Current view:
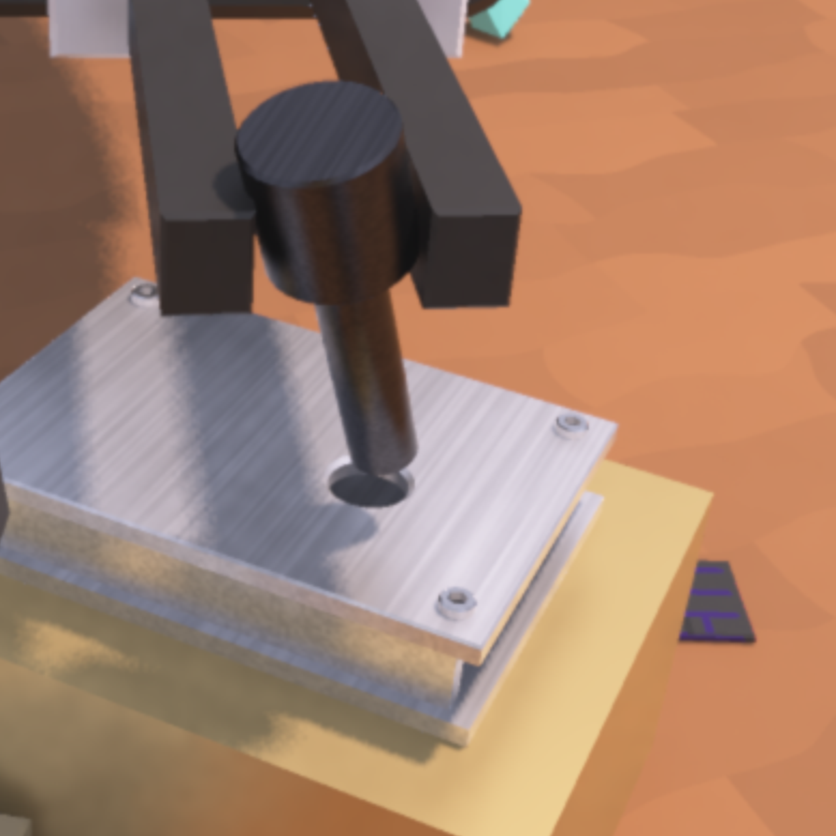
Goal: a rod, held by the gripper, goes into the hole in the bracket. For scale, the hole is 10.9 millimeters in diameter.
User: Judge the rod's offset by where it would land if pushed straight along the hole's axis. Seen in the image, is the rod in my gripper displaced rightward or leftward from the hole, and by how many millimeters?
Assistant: Rightward, 1.5 mm
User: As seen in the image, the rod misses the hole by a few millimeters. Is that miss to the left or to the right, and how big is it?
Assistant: To the right, 1.5 mm
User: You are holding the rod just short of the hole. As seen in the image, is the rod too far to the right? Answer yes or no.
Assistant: Yes
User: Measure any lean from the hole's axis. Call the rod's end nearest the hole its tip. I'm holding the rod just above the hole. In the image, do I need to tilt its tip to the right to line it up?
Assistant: No
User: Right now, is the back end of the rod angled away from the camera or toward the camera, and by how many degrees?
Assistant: Toward the camera, 15 degrees
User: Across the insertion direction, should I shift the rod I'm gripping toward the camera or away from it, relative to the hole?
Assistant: I should shift it away from the camera.
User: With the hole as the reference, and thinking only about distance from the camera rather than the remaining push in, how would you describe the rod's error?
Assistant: Closer to the camera than the target
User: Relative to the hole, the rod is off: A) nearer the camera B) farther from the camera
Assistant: A
